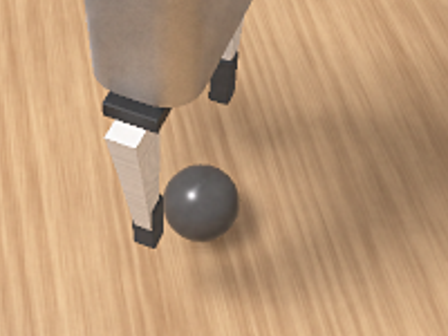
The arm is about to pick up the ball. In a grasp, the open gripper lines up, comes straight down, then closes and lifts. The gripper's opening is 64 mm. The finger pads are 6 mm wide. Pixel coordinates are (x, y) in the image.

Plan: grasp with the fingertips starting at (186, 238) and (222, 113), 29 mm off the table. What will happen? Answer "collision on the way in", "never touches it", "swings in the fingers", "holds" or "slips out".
slips out
